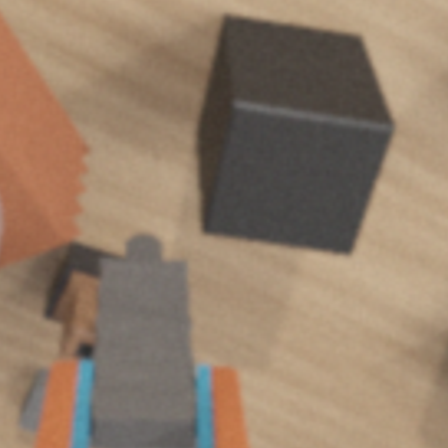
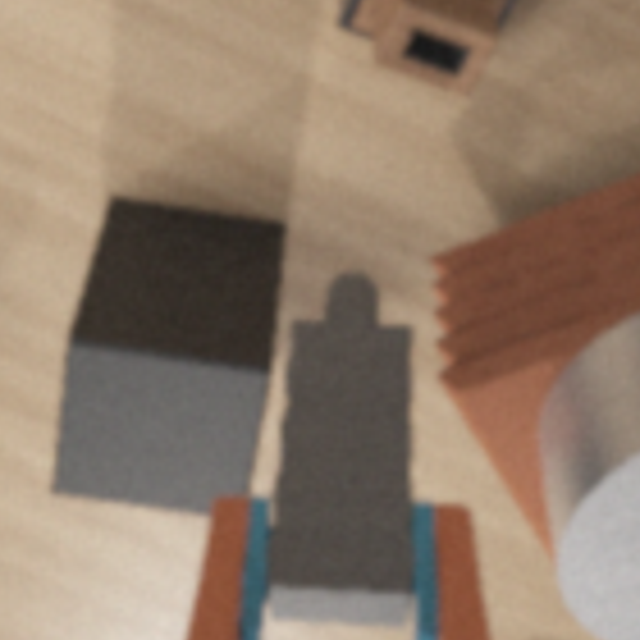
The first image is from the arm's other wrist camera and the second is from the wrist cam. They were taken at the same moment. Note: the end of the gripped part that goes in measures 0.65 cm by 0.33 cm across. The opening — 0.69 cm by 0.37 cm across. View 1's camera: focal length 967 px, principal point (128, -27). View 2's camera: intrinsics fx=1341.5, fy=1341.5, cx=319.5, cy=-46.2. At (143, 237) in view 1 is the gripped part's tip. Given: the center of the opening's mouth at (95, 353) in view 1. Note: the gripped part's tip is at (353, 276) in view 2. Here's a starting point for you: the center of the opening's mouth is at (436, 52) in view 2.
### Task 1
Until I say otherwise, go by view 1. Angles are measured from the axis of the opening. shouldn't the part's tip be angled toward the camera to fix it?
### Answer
yes
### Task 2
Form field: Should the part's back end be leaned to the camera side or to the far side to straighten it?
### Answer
The back end should be leaned 5.7° to the far side.
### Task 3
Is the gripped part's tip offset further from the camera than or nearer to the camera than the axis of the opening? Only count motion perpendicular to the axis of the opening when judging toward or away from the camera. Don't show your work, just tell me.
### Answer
nearer
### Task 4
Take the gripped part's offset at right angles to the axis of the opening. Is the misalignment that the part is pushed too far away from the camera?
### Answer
No
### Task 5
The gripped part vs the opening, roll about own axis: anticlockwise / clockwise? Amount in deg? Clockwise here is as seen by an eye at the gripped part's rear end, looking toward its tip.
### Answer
21.1° anticlockwise
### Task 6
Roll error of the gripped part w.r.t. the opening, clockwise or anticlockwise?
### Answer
anticlockwise
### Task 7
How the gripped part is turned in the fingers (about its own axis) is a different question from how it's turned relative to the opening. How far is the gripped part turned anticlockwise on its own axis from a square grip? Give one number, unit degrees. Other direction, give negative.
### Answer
+0.1
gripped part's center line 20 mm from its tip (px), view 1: (143, 312)
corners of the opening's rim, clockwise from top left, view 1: (81, 342), (115, 352), (108, 365), (75, 354)
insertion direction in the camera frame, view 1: [0.04, -0.43, 0.90]
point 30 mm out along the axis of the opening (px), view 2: (449, 206)
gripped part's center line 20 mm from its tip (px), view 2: (347, 404)
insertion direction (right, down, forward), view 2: [0.04, -0.43, 0.90]
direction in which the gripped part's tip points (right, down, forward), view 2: [0.06, -0.52, 0.85]
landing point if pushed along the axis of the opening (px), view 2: (354, 265)
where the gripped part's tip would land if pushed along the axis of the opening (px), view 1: (143, 229)
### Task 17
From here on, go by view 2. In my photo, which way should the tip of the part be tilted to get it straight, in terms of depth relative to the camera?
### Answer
Away from the camera
